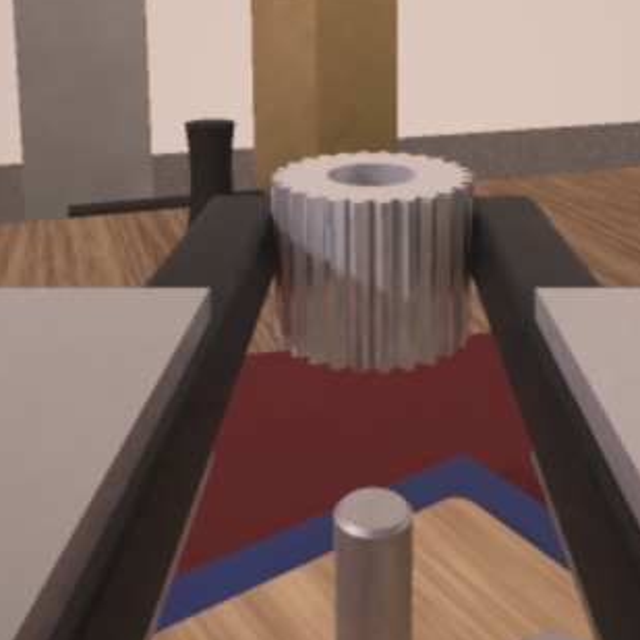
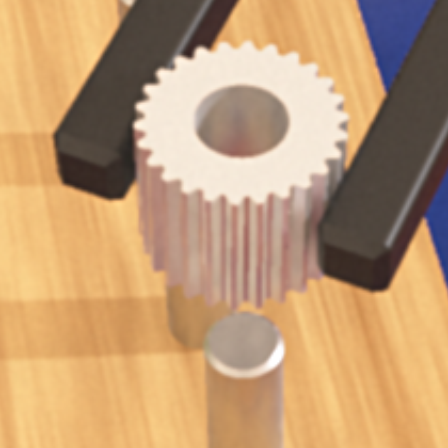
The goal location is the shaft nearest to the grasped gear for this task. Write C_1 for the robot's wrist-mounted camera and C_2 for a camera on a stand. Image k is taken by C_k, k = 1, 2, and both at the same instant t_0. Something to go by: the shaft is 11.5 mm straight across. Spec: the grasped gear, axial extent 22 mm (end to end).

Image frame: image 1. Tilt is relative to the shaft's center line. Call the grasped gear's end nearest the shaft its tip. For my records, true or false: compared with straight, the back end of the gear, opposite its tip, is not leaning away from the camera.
True
